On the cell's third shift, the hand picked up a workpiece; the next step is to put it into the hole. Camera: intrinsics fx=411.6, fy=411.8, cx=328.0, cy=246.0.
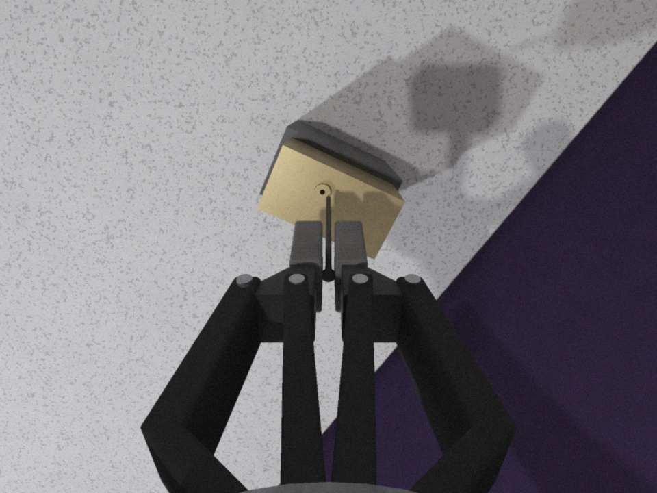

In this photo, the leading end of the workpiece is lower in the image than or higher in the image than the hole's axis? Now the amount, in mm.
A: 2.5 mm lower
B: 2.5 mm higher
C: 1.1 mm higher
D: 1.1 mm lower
C
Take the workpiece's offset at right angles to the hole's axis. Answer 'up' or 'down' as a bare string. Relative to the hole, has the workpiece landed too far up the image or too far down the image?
up
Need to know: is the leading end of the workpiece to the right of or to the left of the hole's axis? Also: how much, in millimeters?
right, 3.1 mm
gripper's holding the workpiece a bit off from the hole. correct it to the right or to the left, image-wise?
to the left
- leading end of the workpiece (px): x=328, y=195
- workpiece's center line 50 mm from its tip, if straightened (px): x=328, y=225
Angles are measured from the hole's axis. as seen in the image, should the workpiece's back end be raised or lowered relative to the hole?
it should be raised.
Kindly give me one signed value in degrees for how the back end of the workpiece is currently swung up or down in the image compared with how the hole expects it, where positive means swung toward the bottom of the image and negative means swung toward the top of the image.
+12°
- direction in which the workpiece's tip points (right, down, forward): [0.00, -0.53, 0.85]
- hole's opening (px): x=322, y=192
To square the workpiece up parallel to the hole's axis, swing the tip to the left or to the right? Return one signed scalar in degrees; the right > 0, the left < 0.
0
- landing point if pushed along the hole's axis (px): x=328, y=190
